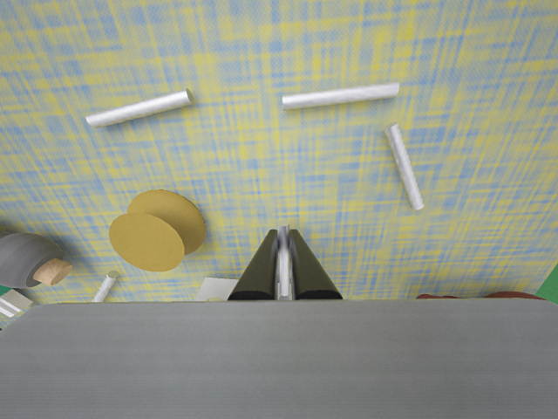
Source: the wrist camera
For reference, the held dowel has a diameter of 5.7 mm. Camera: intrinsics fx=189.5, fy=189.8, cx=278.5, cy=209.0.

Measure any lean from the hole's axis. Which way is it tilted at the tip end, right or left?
right
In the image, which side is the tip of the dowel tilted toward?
Right
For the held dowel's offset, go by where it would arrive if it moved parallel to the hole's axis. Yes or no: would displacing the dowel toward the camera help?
No
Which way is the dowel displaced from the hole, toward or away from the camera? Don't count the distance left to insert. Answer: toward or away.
toward
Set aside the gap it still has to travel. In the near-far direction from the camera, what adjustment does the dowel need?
Move it farther from the camera.
